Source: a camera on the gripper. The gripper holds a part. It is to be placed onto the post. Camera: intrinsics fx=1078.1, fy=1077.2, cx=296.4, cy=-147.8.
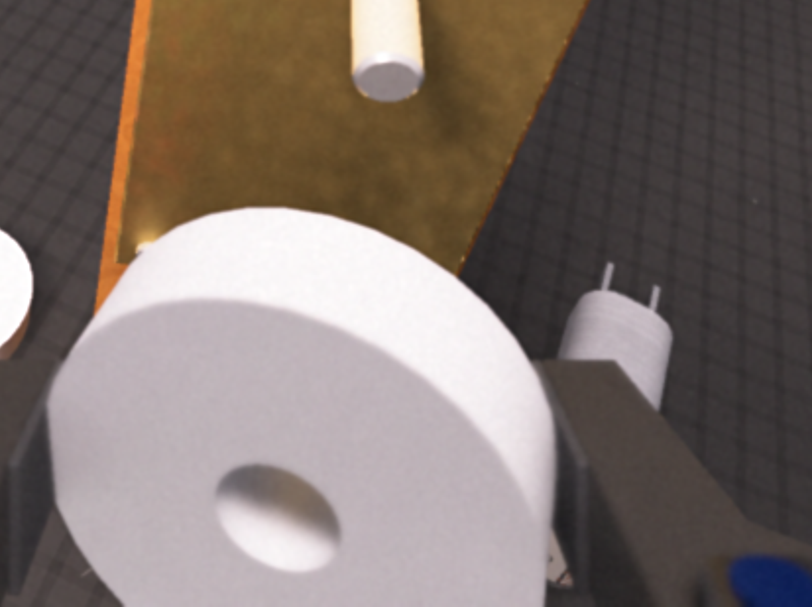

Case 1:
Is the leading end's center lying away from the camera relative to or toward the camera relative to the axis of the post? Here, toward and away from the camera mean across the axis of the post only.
toward
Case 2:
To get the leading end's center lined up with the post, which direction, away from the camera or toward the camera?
away
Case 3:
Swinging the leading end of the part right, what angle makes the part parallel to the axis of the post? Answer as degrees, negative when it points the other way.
-15
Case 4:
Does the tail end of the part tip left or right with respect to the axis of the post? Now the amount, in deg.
15° left
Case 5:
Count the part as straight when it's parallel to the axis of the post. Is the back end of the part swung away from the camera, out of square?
No
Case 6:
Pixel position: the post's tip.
(388, 81)
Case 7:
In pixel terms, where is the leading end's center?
(317, 409)
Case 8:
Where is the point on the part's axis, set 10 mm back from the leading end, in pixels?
(277, 516)
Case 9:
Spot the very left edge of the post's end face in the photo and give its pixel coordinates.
(358, 81)
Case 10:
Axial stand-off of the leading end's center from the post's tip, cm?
3.7 cm
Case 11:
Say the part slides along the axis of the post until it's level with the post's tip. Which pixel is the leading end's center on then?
(322, 67)
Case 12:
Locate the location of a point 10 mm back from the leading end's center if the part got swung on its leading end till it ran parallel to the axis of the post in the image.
(314, 547)
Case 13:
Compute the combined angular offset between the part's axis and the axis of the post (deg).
23
